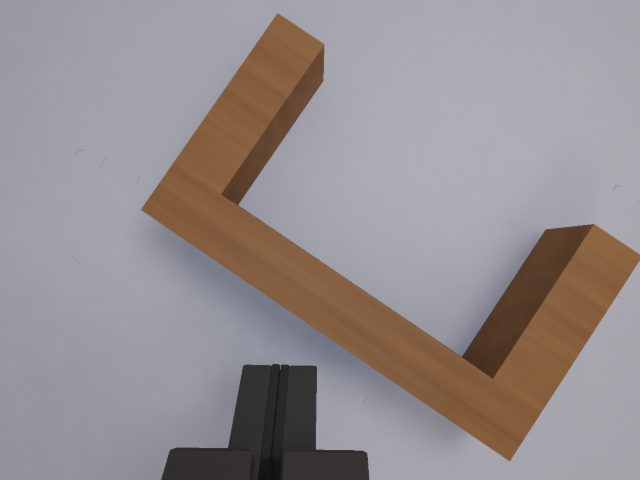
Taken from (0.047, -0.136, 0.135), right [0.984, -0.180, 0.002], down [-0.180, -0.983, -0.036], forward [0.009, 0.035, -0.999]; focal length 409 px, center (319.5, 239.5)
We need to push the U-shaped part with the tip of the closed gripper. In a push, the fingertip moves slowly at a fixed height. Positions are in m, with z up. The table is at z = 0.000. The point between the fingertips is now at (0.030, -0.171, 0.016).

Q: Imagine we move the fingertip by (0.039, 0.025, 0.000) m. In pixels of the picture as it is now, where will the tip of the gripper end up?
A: (398, 274)

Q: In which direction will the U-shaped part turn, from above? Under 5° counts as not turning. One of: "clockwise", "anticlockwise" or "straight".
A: anticlockwise

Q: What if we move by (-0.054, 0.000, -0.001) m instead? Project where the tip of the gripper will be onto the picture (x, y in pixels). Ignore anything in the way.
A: (99, 417)

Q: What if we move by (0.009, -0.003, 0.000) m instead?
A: (314, 390)
